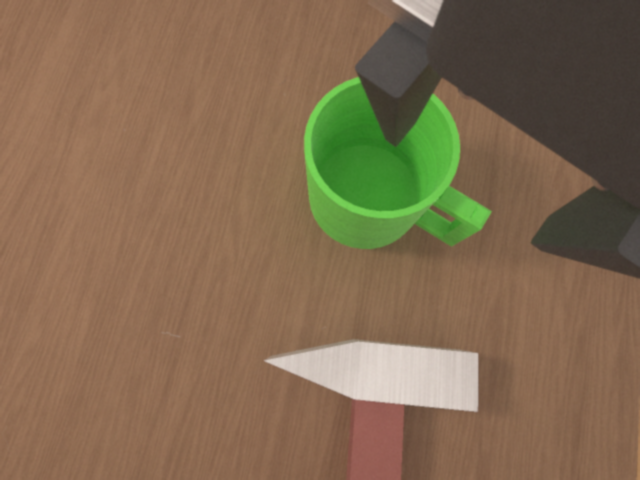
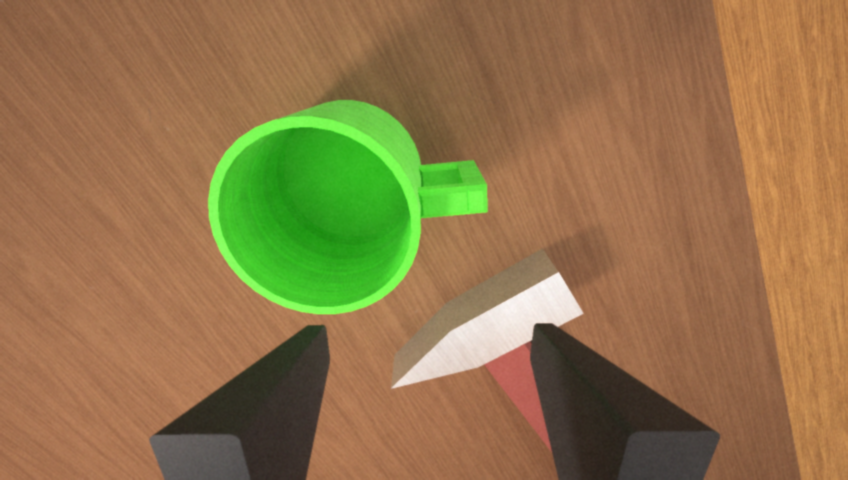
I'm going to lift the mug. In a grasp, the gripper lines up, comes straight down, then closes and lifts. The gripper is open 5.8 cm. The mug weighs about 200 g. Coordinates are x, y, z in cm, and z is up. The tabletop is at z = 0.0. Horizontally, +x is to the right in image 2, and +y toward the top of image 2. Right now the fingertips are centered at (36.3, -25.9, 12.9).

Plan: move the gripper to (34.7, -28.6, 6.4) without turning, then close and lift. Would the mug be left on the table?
Yes.
